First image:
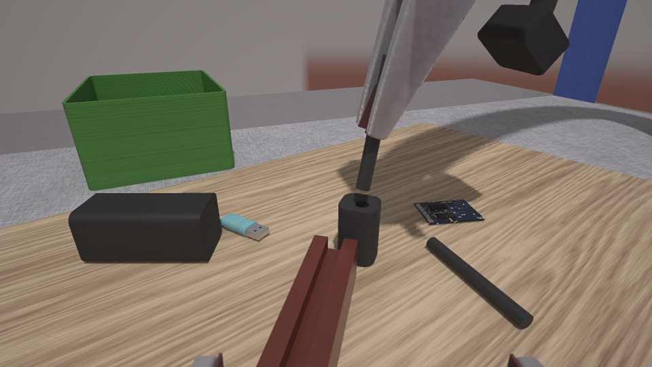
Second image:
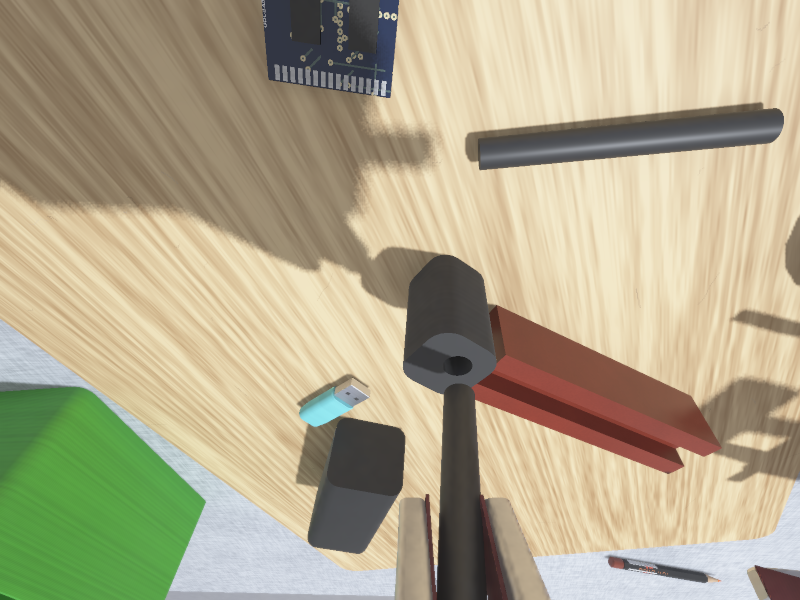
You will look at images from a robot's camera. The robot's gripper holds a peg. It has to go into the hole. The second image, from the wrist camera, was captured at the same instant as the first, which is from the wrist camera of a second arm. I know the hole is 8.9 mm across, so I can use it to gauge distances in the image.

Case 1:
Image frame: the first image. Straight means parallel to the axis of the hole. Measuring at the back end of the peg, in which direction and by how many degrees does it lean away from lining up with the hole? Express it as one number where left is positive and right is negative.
-9°
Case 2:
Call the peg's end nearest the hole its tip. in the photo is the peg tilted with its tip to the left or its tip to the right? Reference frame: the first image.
left
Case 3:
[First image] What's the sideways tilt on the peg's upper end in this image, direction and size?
Right, 9°
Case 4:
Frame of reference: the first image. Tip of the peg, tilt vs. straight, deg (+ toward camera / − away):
7°
